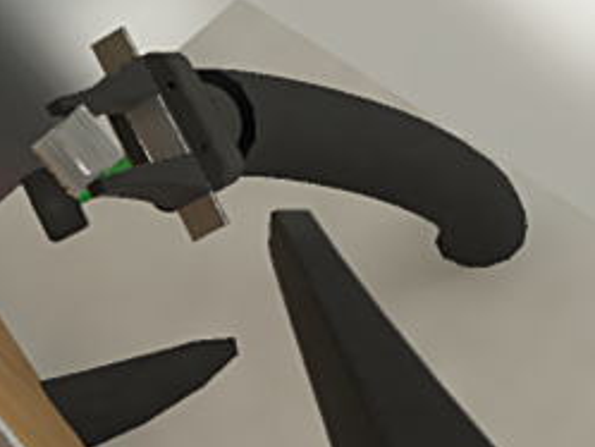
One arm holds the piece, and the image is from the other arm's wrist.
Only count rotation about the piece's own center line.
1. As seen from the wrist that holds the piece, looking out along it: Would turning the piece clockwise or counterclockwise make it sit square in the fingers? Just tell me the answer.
Counterclockwise
